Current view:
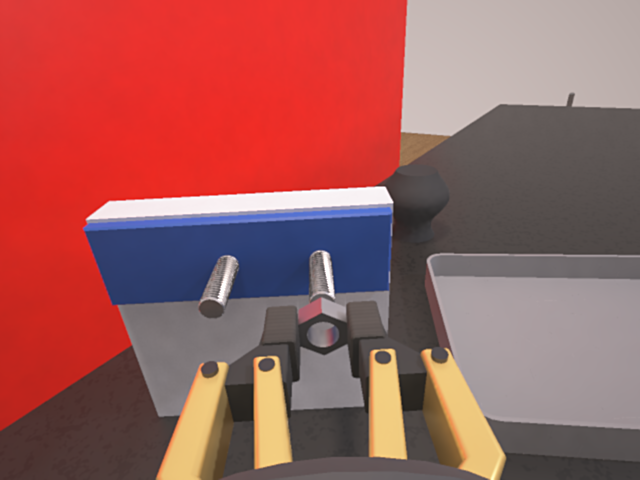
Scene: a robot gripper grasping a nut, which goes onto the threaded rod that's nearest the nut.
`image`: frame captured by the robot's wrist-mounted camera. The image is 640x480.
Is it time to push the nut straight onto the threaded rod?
Yes. It's lined up and straight, so slide it straight on.
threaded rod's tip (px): (322, 303)
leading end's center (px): (322, 318)
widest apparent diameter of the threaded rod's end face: 26 px
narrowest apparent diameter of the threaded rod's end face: 21 px
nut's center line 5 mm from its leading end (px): (322, 327)
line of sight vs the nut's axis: 39°
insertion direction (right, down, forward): [-0.02, -0.46, 0.89]
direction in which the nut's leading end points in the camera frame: [-0.02, -0.46, 0.89]
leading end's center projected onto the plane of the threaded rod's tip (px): (322, 303)
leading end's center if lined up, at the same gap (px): (322, 318)
